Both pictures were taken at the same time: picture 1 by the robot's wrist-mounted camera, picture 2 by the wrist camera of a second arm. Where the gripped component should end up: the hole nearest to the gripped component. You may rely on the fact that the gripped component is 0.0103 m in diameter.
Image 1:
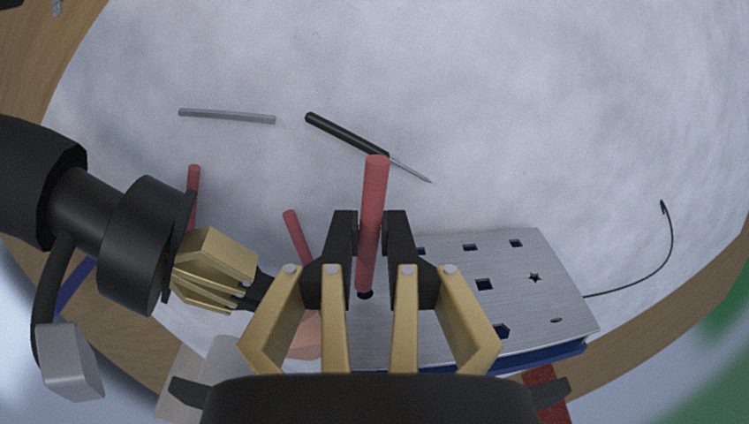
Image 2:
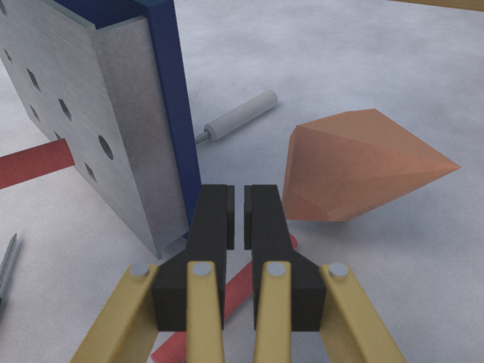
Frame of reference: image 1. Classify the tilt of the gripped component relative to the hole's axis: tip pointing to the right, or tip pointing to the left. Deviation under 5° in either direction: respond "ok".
left
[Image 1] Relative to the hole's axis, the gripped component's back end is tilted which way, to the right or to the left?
right
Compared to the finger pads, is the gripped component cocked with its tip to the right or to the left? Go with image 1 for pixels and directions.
left
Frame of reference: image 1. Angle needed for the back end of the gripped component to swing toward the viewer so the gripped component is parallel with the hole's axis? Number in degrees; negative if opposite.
-4
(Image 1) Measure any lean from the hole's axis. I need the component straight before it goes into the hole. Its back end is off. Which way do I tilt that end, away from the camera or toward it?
Away from the camera.
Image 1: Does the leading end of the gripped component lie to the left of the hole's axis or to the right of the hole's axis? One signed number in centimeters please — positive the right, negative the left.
-0.06
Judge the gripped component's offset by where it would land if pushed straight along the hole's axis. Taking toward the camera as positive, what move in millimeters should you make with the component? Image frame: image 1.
-5.2 mm
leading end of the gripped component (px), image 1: (362, 285)
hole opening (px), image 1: (364, 293)
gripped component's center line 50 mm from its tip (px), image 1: (371, 215)
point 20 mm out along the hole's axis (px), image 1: (361, 270)
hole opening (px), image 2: (105, 147)
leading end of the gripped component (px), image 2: (69, 151)
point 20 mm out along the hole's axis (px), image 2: (55, 171)
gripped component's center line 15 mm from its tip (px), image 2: (25, 165)
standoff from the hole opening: 1.27 cm
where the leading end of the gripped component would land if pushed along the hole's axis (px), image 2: (101, 136)
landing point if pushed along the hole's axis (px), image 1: (364, 299)
